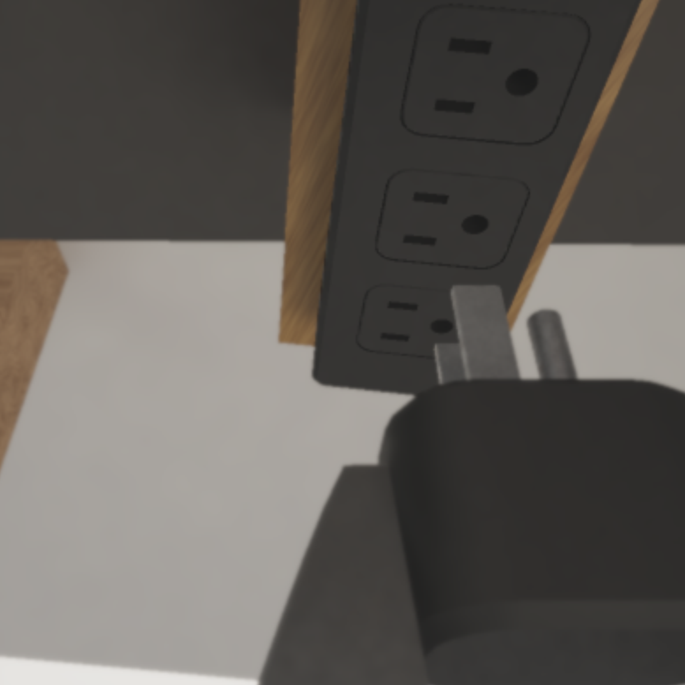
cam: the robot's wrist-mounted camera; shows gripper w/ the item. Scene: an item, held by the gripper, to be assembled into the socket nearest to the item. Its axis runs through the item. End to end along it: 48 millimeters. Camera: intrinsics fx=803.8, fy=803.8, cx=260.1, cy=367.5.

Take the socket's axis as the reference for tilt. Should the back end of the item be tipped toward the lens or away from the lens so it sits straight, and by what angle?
Toward the lens, 2°

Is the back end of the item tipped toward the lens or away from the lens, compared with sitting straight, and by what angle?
Away from the lens, 2°

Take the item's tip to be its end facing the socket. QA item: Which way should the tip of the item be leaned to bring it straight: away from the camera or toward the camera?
The tip should be leaned 2° away from the camera.

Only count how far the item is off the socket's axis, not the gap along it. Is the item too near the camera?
Yes

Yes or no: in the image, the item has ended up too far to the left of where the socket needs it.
Yes

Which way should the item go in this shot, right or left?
It should go right.

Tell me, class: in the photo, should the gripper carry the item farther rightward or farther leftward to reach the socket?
It should carry it farther rightward.

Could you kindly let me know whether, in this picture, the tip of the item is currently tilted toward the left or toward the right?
The tip is tilted toward the left.
